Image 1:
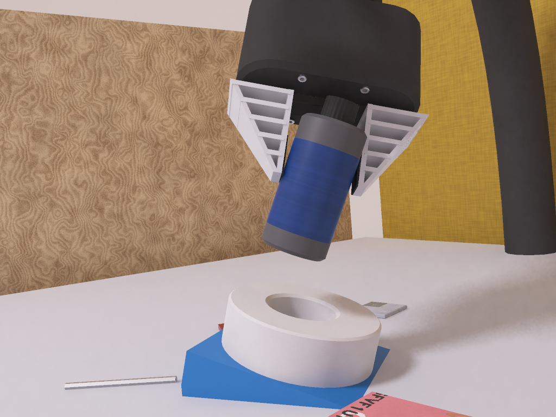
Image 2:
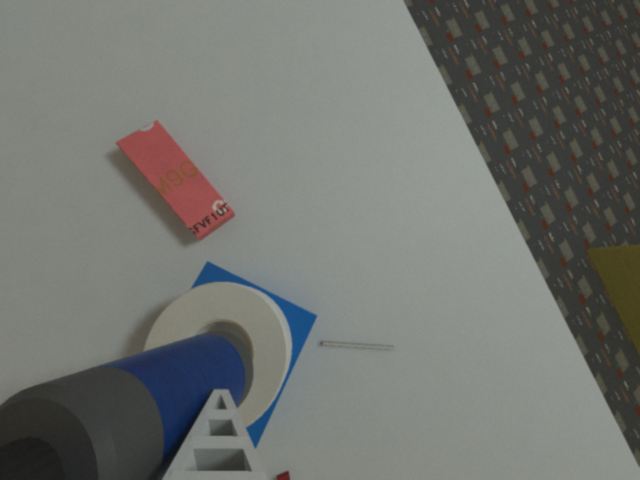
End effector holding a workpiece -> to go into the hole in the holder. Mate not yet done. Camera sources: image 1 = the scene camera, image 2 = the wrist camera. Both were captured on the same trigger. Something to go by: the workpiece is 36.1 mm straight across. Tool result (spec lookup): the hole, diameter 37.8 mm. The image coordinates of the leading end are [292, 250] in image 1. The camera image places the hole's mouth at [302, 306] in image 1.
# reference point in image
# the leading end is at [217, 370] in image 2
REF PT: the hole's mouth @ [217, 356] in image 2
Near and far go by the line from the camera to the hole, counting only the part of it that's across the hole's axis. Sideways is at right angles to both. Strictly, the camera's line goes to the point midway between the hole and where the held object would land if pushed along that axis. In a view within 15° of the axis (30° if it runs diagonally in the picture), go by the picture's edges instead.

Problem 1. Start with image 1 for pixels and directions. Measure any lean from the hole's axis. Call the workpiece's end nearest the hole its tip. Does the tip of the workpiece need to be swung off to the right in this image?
Yes.

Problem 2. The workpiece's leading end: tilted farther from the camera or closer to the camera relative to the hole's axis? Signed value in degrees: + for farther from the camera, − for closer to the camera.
-6

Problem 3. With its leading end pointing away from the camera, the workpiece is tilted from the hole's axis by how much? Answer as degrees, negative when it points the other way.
-6

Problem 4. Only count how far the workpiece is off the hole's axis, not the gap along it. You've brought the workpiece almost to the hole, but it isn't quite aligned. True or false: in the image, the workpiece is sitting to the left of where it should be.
True
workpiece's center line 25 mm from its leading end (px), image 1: [307, 206]
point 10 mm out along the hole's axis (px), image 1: [306, 288]
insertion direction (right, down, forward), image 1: [-0.17, 0.97, 0.15]
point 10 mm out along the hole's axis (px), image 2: [210, 359]
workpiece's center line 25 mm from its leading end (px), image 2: [182, 392]
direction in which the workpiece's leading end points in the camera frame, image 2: [0.14, 0.17, 0.98]
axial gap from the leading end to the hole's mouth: 2.90 cm
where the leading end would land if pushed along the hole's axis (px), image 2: [236, 358]
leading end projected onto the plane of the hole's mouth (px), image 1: [282, 302]
